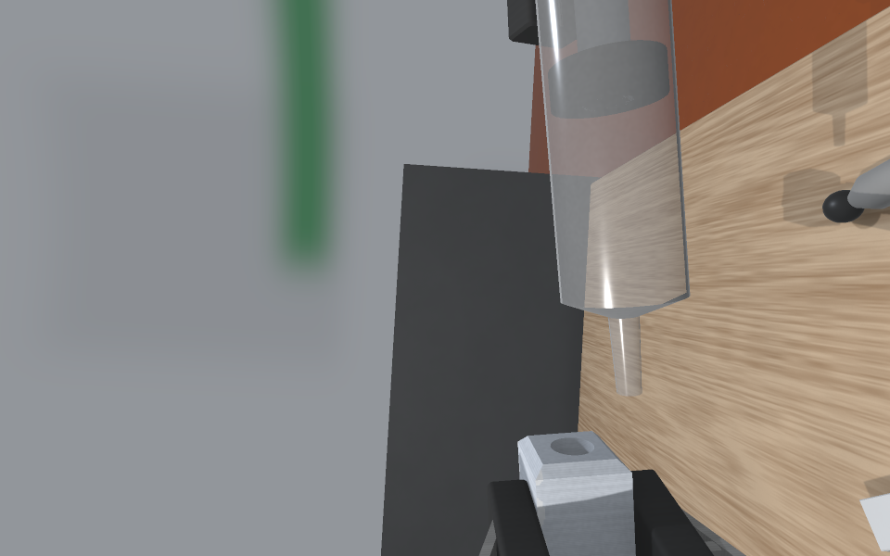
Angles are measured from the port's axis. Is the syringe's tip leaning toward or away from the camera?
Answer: It's leaning away from the camera.

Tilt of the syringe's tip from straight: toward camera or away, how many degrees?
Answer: Away, 2°

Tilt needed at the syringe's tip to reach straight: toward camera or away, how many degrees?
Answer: Toward, 2°

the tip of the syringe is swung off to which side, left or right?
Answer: right

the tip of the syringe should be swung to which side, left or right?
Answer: left

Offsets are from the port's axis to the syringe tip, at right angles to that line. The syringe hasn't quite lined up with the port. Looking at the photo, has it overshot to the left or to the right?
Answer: It has overshot to the right.

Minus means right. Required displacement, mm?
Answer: 10 mm

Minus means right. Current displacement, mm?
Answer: -10 mm

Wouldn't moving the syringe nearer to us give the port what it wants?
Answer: No

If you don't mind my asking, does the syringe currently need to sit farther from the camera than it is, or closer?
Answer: farther

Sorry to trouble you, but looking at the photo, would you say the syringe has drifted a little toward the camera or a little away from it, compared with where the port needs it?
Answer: toward
